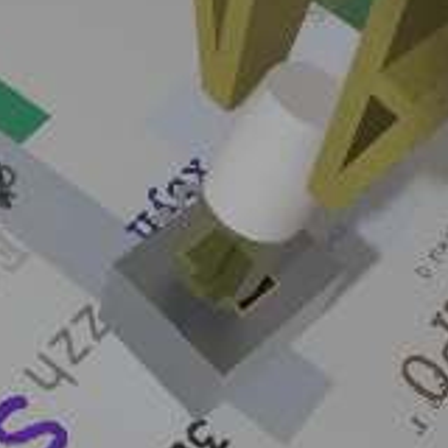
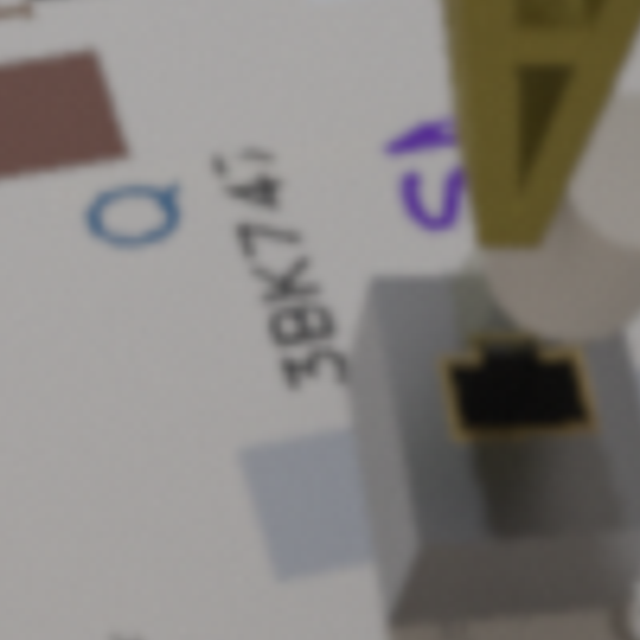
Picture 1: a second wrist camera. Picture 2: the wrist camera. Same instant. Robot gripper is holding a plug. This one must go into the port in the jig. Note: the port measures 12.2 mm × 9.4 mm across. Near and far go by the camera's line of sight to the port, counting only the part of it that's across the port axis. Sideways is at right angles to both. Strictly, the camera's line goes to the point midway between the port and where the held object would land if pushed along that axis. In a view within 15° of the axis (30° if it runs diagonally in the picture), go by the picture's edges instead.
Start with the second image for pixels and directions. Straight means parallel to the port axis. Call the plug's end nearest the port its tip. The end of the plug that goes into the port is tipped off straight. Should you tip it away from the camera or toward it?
toward

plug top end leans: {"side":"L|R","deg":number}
{"side":"R","deg":8}

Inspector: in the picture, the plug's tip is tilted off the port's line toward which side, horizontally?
Left

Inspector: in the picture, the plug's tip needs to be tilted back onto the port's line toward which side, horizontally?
Right

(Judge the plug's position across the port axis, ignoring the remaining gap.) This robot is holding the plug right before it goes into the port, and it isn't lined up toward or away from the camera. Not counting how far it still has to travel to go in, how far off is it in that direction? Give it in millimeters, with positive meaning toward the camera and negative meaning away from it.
-4.7 mm

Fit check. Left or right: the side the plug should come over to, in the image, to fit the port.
Right

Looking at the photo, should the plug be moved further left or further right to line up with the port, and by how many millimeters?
Further right, 2.8 mm
